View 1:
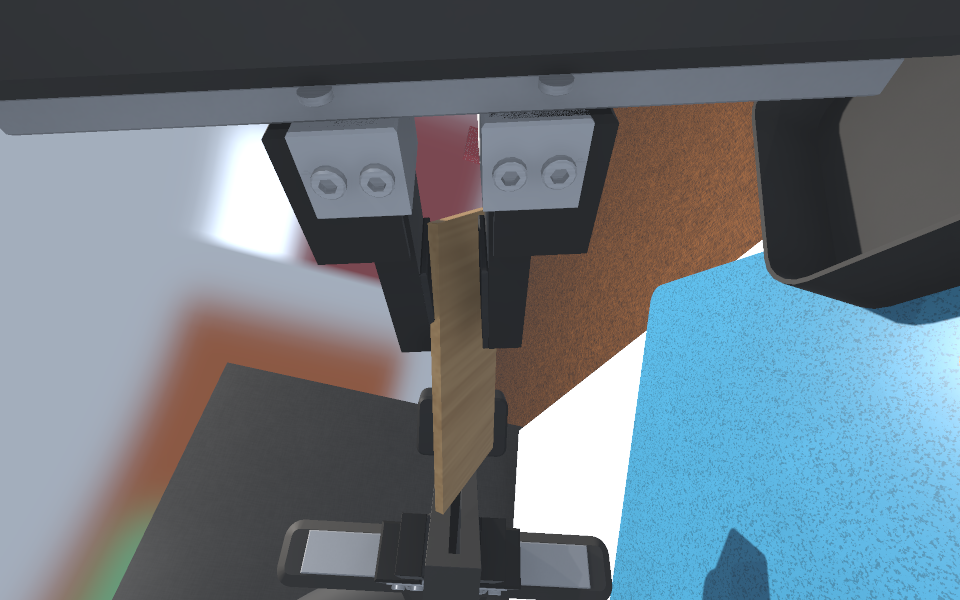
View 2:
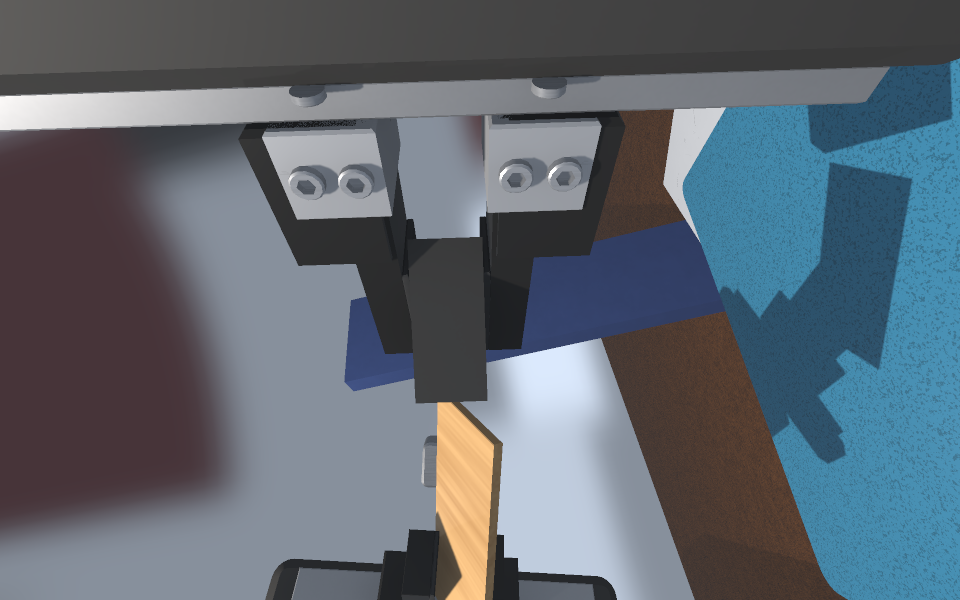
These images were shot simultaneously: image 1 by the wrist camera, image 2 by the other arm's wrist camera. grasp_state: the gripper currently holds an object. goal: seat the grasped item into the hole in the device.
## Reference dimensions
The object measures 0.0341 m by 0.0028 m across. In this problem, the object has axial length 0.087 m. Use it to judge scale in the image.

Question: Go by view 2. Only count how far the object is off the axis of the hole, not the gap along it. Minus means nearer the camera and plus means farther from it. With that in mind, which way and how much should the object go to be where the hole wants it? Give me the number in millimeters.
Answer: +1 mm
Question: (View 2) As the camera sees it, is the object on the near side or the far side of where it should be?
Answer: the near side
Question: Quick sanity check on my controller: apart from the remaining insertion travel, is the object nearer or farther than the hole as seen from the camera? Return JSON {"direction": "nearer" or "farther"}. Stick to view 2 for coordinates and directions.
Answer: {"direction": "nearer"}
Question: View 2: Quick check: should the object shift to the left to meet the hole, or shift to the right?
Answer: It should shift to the left.
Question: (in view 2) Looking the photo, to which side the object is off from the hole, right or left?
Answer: Right
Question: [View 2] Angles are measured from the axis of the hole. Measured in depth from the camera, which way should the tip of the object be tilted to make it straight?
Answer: Away from the camera
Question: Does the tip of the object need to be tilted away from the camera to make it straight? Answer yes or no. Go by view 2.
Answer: yes
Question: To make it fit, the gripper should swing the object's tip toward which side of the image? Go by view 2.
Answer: Left
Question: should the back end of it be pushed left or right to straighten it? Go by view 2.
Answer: right
